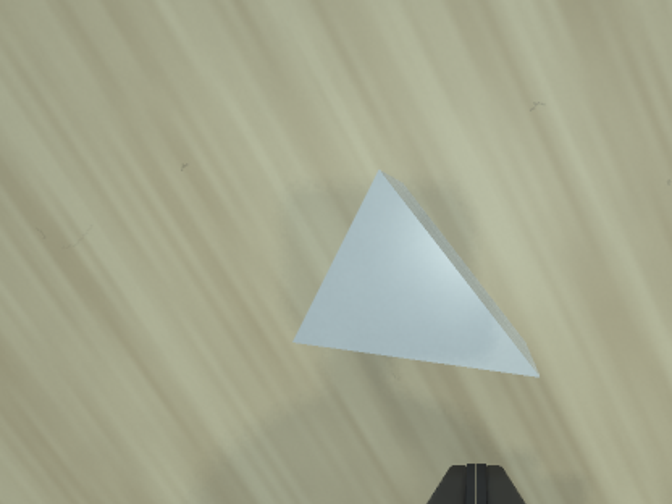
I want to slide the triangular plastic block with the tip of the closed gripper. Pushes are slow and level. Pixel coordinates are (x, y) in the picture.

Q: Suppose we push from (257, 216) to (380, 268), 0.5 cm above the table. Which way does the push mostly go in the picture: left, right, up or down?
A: right

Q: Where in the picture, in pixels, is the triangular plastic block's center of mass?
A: (414, 290)

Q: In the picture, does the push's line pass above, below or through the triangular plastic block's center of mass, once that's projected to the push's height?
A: Through it

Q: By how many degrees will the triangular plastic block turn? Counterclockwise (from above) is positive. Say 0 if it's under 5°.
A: 0
